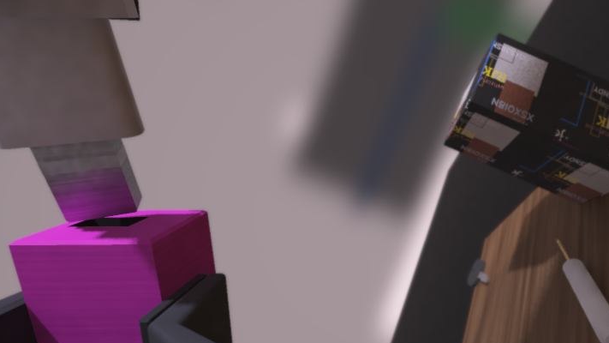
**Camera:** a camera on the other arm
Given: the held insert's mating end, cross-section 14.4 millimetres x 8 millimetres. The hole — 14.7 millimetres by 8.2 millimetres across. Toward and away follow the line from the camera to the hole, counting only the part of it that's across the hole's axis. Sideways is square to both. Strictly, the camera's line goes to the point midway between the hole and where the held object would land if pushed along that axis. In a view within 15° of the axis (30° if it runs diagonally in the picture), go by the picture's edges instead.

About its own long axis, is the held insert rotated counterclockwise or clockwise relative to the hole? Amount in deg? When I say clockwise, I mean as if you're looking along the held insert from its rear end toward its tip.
21° counterclockwise
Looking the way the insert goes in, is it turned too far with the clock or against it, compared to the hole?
Against it
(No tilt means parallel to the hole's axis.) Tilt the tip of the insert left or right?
Left
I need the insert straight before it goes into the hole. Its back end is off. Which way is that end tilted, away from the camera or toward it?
Toward the camera.
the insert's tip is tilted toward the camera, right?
no
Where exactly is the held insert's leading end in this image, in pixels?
(107, 210)
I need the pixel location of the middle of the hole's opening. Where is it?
(109, 221)
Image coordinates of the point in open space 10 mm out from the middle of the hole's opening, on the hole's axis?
(101, 182)
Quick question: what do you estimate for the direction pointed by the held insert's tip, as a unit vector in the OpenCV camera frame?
[-0.01, 0.87, 0.49]
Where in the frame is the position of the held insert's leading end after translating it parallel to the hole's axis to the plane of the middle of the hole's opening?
(109, 221)
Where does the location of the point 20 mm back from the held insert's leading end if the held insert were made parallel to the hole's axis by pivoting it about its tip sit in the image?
(90, 128)
